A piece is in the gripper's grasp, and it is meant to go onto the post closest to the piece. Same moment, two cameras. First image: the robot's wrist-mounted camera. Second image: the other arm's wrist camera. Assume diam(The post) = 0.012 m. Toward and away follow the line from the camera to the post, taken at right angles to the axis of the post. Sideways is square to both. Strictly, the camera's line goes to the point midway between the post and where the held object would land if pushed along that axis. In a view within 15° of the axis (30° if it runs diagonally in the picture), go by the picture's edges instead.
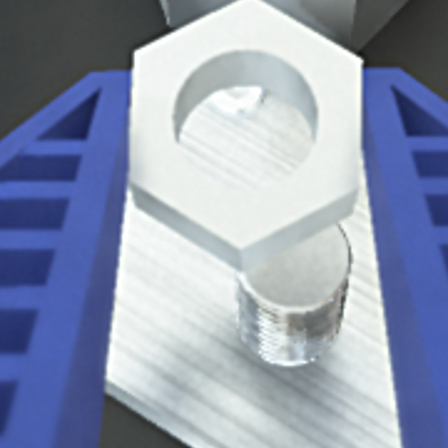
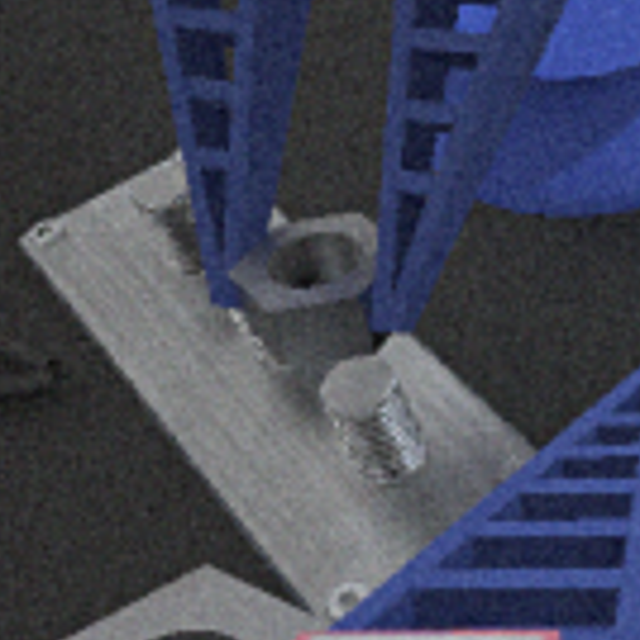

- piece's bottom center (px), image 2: (335, 318)
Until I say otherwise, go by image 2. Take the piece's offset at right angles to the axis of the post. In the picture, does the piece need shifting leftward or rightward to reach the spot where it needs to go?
It needs shifting leftward.
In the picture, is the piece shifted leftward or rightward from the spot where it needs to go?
It's shifted rightward.
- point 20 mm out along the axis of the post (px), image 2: (310, 295)
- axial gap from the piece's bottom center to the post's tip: 19.2 mm
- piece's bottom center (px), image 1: (246, 151)
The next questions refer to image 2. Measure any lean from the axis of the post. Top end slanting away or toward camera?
away
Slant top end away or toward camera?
toward
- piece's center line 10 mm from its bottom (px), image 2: (315, 260)
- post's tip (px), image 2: (356, 384)
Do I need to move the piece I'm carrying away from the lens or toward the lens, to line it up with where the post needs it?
I need to move it away from the lens.
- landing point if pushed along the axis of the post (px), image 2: (377, 403)
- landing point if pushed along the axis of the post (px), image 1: (245, 229)
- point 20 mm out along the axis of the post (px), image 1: (300, 176)
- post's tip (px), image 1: (294, 255)
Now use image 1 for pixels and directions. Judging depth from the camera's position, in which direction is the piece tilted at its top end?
Toward the camera's position
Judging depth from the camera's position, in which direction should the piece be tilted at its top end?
Away from the camera's position
